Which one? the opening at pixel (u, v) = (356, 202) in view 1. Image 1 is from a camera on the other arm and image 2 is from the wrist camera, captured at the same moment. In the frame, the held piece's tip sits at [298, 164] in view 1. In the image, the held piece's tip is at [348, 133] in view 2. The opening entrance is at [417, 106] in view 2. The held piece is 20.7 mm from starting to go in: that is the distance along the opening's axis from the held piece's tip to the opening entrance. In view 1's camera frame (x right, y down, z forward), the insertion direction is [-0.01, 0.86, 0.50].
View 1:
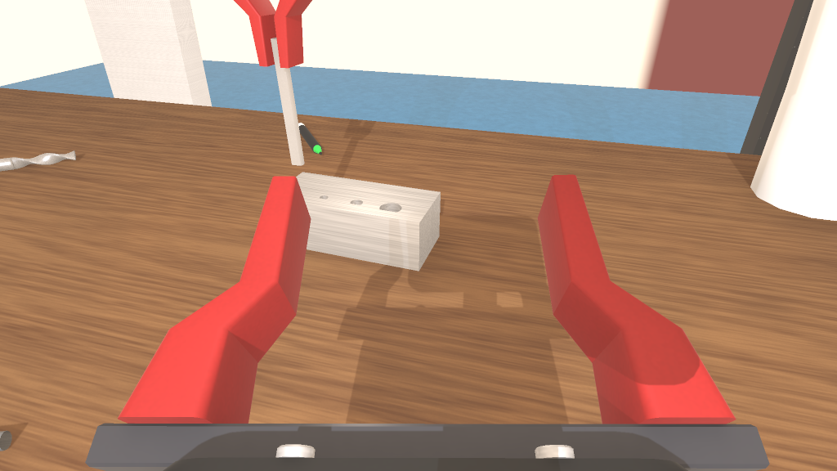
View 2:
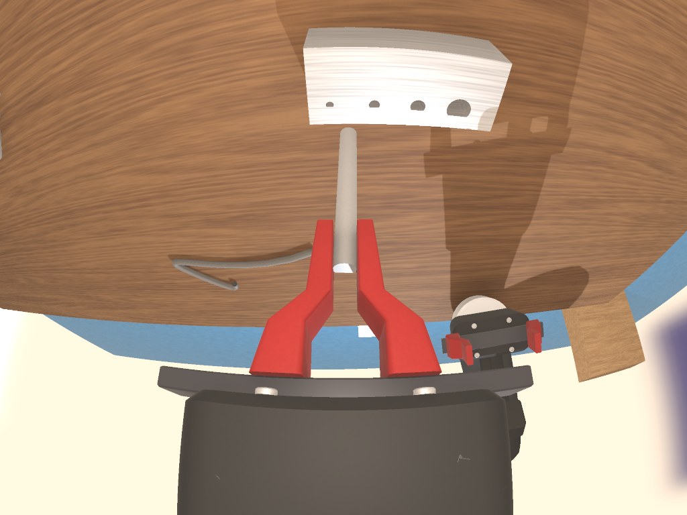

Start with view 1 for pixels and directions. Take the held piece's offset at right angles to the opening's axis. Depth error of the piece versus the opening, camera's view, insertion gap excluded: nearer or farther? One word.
farther
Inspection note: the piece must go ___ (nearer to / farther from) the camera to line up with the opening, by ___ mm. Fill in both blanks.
Nearer to, 14 mm
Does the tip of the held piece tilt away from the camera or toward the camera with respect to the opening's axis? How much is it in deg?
toward, 1°
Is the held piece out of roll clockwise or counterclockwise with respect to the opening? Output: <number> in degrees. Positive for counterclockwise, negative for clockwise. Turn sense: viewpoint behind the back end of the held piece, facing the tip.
0
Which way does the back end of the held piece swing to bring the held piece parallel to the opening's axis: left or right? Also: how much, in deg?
right, 2°
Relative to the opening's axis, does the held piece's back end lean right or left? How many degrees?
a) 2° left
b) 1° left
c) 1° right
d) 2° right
a
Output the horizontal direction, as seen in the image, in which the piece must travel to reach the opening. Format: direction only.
right
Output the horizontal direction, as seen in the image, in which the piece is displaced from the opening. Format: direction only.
left
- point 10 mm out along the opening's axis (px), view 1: [355, 187]
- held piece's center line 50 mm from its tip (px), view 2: [346, 222]
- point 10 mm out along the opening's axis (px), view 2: [421, 117]
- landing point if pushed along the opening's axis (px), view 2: [347, 109]
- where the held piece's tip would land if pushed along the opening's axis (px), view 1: [302, 196]
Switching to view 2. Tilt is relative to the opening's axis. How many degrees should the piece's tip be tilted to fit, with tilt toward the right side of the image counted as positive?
-2°
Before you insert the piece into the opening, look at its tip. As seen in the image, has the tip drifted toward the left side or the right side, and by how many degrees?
The right side, 2 degrees
